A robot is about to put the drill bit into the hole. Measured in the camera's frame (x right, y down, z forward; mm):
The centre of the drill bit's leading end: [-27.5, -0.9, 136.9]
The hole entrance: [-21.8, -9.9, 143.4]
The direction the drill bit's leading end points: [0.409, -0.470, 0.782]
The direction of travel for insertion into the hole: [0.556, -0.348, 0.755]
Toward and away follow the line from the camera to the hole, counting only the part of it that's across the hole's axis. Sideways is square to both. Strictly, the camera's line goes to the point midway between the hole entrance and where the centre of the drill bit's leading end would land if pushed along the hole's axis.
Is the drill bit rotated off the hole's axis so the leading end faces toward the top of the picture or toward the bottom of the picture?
Up
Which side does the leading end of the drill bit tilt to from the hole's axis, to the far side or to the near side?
Far side
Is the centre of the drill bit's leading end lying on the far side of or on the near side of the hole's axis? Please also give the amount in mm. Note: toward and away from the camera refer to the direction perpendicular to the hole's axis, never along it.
2.2 mm to the far side
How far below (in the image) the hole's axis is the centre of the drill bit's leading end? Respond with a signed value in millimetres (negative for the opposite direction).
4.9
